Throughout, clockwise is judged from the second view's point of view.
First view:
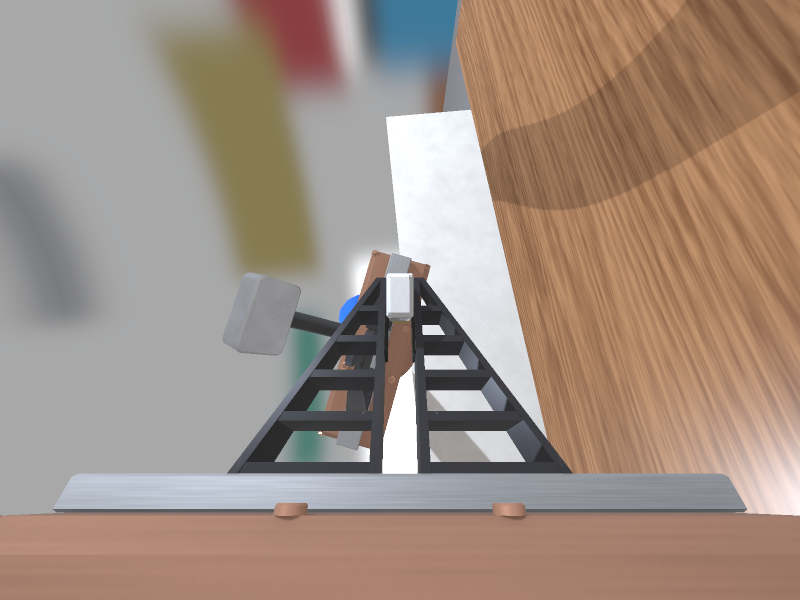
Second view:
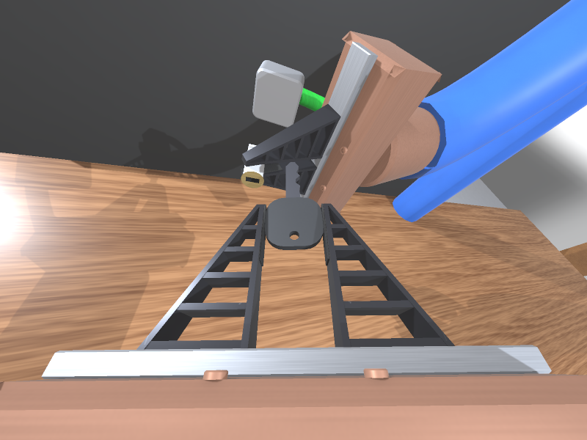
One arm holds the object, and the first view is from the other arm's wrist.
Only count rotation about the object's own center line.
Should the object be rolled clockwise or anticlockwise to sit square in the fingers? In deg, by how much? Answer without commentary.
0°
